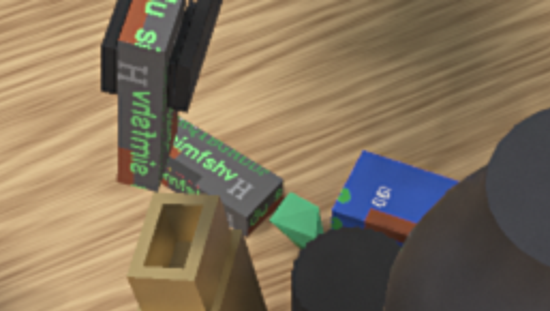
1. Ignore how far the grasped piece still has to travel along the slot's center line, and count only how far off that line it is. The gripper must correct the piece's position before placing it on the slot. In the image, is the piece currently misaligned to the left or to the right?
To the right

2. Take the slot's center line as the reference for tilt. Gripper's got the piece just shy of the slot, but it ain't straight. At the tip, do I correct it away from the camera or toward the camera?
Toward

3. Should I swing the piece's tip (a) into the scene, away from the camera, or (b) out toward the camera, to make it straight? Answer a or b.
b

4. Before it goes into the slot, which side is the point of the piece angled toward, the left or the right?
It's angled toward the left.

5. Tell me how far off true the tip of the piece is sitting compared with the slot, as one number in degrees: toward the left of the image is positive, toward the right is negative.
15°
